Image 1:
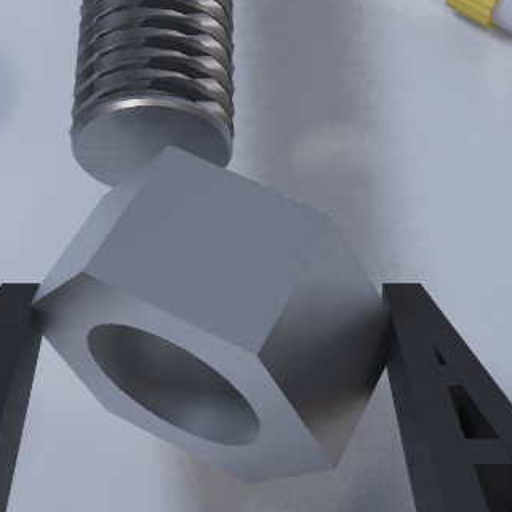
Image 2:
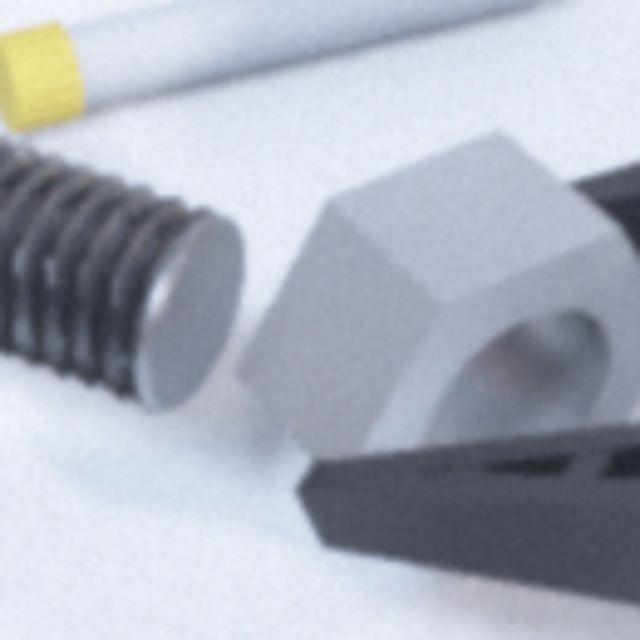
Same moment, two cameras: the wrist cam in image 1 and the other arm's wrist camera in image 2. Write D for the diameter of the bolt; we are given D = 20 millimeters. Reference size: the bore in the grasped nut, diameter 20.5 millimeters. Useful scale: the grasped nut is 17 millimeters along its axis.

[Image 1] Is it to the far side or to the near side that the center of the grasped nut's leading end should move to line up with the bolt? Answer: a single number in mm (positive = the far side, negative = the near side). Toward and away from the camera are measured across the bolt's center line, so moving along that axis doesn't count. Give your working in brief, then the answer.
Image 1: leading end at [247, 260], bolt at [152, 152]
Image 2: leading end at [402, 297], bolt at [199, 317]
Let g be the gap along the axis, d the offset away from image 1's camera, and s the offset to the right in image 1
s ≈ 11.0 mm
In image 1 it looks 11.5 mm out along the axis: 0.81 g + 0.58 d - 0.03 s = 11.5
In image 2 it looks -8.0 mm across the axis (down is positive): 0.72 d - 0.7 s = -8.0
Solving: g = 14.9 mm, d = -0.4 mm
So: 0.4
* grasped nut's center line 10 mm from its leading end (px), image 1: [204, 332]
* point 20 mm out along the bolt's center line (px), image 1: [146, 302]
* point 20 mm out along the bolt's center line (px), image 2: [399, 390]
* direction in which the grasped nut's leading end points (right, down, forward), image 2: [-0.52, -0.56, 0.64]
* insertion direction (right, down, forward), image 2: [-0.86, -0.33, 0.39]
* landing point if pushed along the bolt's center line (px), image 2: [257, 246]
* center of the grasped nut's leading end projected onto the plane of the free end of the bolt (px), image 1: [245, 150]
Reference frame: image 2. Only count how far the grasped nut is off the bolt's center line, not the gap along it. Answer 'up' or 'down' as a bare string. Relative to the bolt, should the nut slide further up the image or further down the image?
down
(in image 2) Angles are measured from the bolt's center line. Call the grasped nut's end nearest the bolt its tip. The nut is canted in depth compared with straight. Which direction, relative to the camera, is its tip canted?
Away from the camera
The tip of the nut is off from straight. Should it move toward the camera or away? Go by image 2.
toward
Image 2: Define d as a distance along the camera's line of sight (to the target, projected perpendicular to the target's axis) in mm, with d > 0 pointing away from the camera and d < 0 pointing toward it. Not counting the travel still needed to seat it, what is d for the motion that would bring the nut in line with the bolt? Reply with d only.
-7.7
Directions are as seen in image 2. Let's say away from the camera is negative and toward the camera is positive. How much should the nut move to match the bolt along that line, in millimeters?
+7.7 mm
